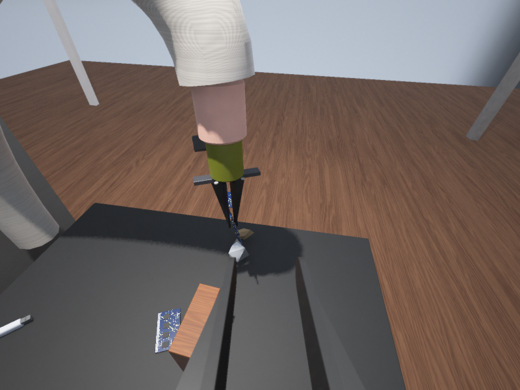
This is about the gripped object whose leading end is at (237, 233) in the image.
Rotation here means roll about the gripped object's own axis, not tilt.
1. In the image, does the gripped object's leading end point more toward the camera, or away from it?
toward

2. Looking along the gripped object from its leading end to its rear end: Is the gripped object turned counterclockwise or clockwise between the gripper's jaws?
counterclockwise
